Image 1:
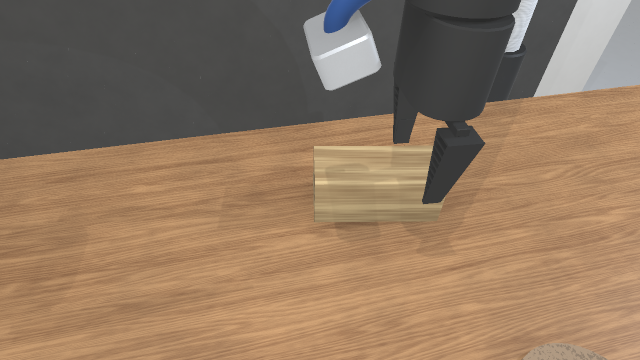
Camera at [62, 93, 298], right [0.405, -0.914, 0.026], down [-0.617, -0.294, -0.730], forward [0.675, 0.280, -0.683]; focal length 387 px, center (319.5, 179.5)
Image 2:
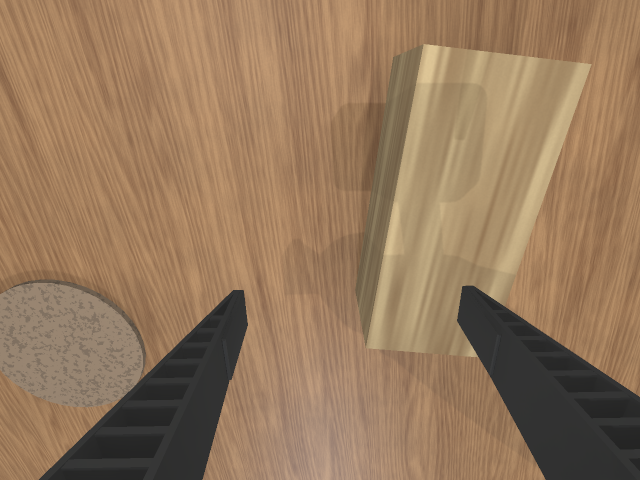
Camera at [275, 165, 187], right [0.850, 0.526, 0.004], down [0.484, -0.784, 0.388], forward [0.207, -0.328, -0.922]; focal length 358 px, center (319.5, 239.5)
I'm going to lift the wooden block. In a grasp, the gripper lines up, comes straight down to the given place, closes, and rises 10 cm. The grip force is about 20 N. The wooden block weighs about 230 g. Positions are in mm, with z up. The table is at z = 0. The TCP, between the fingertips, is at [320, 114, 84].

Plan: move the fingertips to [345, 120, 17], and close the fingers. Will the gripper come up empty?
Yes.
